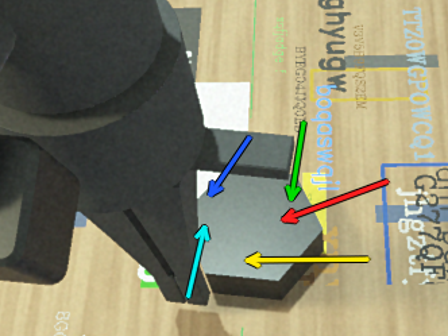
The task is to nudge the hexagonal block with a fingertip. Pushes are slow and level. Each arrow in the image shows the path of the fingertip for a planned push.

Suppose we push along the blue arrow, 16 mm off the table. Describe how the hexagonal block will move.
It slides, and turns counterclockwise by about 15° (seen from above).
